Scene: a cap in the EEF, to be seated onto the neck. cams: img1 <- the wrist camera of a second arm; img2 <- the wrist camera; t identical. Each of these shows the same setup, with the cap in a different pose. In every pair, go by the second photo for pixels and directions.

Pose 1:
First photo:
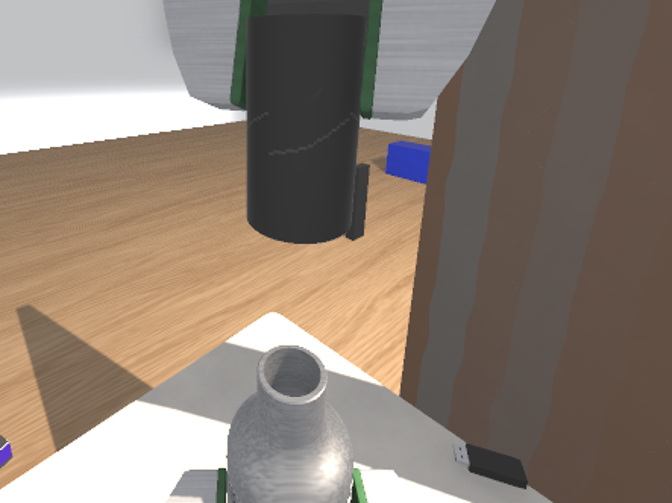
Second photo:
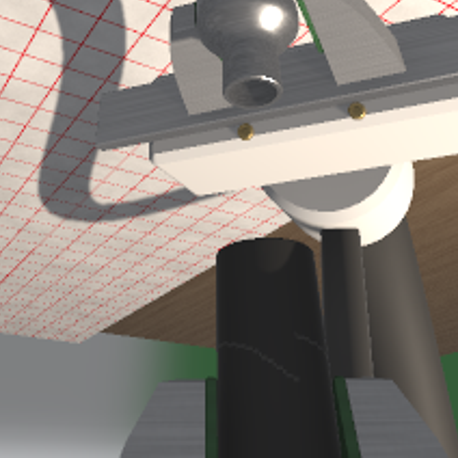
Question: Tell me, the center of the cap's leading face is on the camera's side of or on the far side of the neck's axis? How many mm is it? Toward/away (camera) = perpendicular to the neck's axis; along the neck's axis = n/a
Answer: 0 mm

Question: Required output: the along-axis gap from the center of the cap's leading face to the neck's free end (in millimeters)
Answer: 30 mm

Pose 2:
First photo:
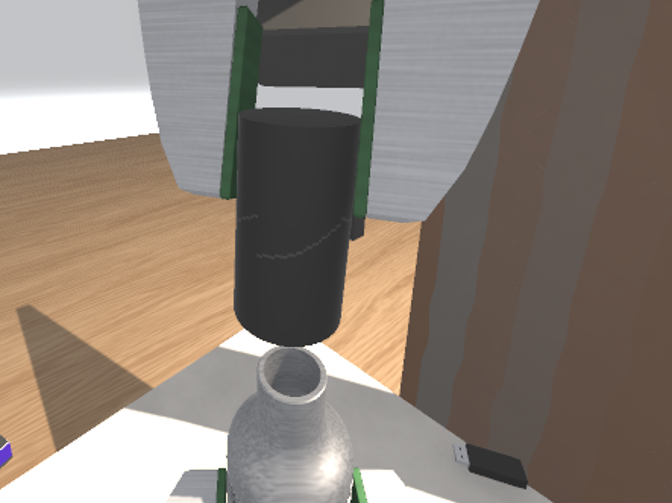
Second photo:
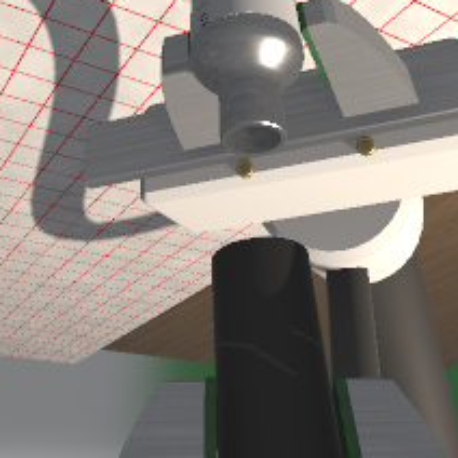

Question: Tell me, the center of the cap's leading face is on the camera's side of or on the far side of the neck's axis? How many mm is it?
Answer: Far side, 5 mm

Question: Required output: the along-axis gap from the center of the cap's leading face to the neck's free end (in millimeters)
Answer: 17 mm
